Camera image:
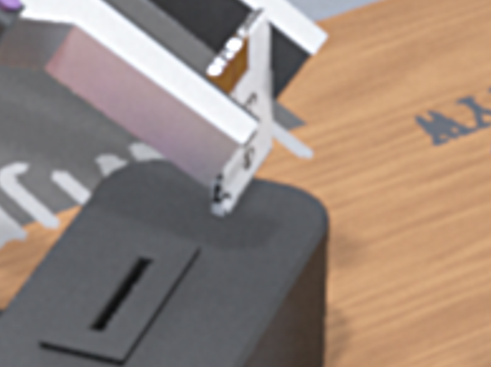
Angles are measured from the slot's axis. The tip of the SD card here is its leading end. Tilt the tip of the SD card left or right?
Left
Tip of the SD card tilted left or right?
Right
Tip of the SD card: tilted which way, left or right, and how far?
2.3° to the right
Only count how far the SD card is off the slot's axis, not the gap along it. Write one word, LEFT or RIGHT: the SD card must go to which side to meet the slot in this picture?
LEFT
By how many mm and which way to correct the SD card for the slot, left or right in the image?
22.4 mm left
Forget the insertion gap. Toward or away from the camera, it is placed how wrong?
Too far away from the camera
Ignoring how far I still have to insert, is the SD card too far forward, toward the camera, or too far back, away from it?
It's too far back.
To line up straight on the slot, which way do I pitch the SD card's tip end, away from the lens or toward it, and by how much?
Toward the lens, 2.1°
